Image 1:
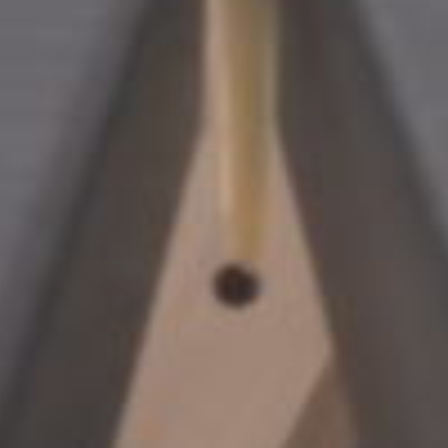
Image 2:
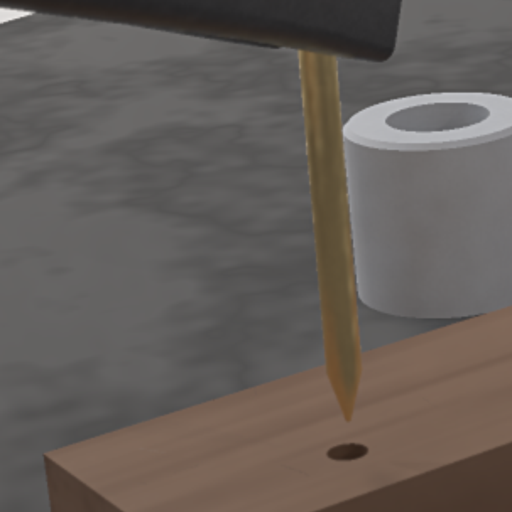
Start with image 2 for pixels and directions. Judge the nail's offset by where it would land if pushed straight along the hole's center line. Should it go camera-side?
No.
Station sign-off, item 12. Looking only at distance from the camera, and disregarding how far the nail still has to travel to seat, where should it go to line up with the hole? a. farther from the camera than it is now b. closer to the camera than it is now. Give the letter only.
a
